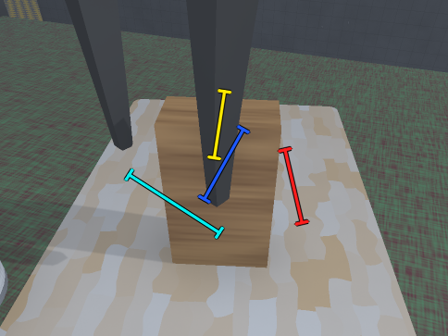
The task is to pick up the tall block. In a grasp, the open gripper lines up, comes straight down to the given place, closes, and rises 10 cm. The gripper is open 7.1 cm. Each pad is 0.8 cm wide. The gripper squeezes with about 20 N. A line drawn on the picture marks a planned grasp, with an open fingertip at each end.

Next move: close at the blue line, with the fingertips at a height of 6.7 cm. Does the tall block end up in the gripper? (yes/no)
yes
